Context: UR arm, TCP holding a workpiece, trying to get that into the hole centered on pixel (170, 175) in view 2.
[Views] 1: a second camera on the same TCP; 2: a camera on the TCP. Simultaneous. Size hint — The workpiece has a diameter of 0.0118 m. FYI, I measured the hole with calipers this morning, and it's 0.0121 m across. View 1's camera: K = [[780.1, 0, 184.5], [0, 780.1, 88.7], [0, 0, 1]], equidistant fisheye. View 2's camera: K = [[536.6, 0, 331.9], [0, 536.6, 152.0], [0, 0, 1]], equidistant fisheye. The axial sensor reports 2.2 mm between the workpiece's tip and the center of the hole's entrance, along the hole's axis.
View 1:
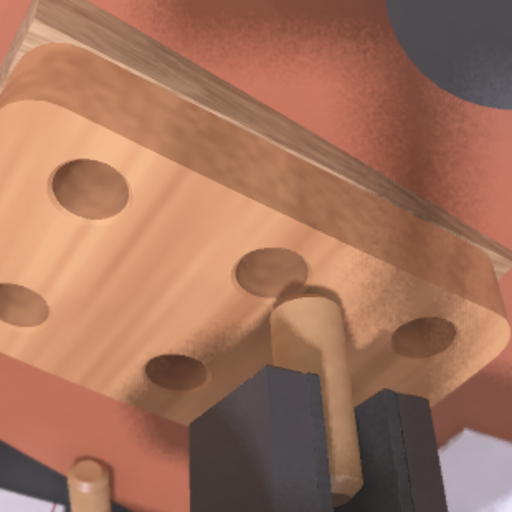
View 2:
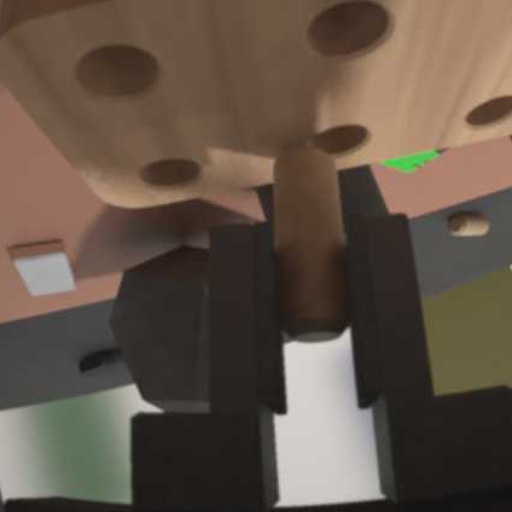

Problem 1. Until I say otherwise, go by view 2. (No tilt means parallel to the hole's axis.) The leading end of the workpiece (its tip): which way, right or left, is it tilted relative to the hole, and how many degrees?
Right, 9°

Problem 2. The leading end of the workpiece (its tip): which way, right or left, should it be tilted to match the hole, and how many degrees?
Left, 9°

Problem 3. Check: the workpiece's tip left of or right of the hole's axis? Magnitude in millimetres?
26 mm right

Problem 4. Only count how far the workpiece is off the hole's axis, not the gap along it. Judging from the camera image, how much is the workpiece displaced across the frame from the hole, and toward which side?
26 mm toward the right

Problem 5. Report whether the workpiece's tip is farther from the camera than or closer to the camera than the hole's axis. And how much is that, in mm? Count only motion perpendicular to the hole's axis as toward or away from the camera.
3 mm closer

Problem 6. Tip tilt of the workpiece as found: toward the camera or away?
As found, the tip is tilted 5° away from the camera.

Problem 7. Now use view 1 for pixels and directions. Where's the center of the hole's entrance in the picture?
[423, 341]

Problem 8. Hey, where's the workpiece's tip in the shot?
[304, 306]

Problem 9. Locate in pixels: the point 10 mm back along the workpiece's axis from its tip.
[310, 358]

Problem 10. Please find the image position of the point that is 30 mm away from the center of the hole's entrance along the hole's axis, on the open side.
[445, 484]

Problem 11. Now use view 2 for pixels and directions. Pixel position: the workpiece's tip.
[303, 157]

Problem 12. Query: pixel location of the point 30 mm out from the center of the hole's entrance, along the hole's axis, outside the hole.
[191, 331]

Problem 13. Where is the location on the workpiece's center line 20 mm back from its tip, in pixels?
[310, 256]

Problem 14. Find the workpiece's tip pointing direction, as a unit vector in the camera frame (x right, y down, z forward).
[-0.08, -0.84, 0.53]

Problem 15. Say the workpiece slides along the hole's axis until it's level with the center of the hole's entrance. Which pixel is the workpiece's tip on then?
[301, 147]

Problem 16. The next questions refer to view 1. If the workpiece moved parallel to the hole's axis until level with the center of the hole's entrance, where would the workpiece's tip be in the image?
[304, 296]

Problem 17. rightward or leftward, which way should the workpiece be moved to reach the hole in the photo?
rightward

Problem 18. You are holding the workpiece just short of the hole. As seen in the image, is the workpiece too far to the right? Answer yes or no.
No
